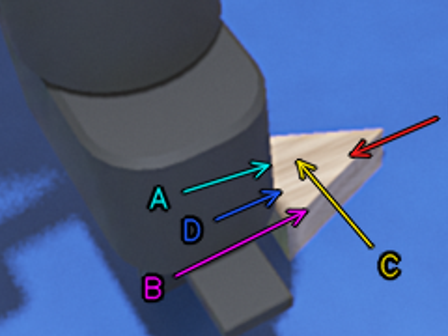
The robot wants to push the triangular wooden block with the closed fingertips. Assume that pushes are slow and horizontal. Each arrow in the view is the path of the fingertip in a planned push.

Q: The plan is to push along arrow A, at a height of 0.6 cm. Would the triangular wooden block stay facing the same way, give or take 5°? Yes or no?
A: No

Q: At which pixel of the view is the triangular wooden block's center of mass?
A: (302, 182)

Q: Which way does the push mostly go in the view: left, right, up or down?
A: right

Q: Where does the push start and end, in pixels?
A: From (184, 191) to (268, 165)
